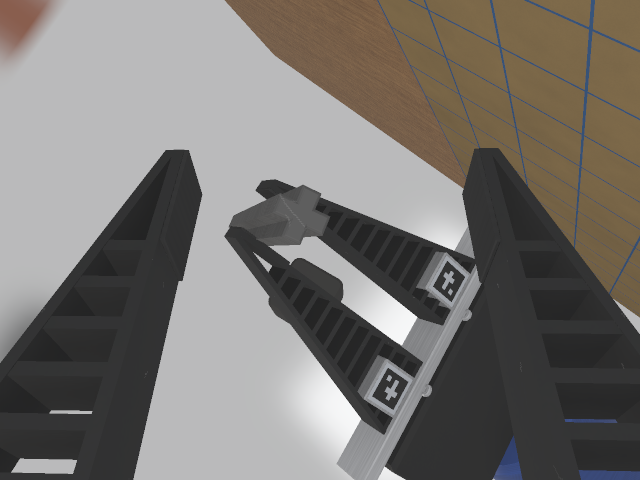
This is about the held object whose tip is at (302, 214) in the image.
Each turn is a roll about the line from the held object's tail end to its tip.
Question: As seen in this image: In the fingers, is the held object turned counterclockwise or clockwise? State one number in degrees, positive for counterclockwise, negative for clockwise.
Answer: 11
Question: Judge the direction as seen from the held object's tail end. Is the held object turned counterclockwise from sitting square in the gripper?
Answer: No
